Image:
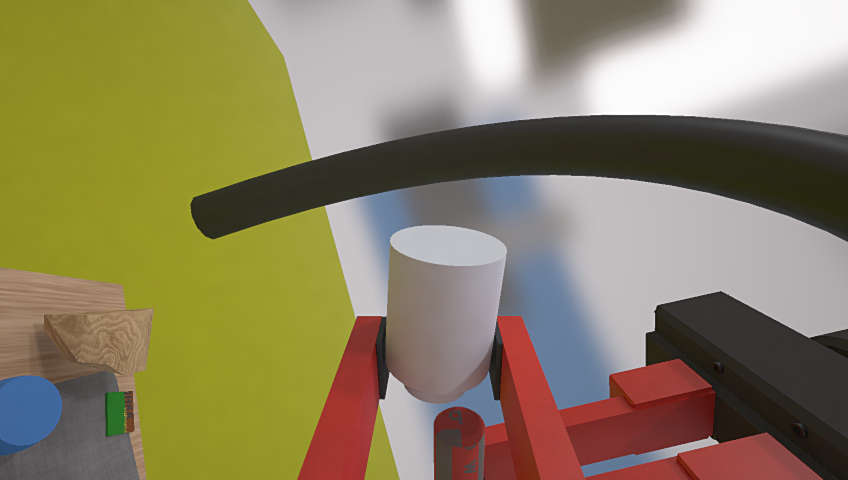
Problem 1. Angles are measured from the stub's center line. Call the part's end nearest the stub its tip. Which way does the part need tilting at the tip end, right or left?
Right
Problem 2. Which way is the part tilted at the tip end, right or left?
Left
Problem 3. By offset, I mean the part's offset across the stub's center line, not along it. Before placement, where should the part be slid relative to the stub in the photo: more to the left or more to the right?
It should be slid more to the right.
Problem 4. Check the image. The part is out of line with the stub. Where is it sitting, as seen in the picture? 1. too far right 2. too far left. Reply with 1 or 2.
2
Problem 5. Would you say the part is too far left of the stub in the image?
Yes
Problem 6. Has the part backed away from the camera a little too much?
Yes
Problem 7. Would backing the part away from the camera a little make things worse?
Yes
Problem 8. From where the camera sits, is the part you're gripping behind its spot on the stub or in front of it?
Behind
